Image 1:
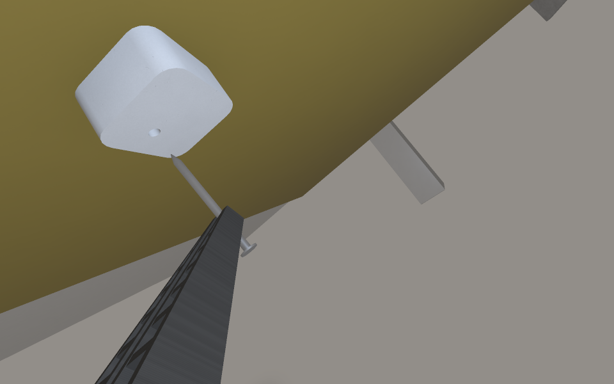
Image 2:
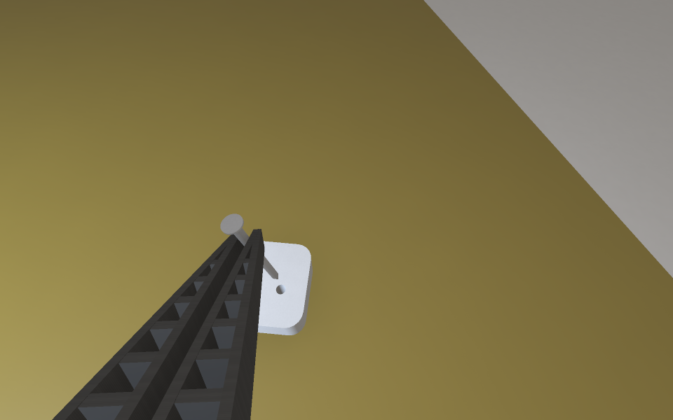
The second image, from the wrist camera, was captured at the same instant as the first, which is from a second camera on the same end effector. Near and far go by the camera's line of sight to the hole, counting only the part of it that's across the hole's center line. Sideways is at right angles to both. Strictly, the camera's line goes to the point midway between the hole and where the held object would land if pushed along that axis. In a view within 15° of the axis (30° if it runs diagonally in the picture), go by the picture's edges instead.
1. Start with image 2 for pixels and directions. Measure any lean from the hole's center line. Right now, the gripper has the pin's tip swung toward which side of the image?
Right
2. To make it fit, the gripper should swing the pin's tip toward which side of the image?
Left
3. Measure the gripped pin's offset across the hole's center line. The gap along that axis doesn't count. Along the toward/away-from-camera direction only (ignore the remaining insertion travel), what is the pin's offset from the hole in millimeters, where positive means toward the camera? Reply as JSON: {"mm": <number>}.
{"mm": -1.8}
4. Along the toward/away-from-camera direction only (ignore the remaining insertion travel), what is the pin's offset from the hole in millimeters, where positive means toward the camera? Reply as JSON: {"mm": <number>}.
{"mm": -1.8}
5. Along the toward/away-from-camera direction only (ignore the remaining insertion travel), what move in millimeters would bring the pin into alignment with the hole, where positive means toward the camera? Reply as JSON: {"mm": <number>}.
{"mm": 1.8}
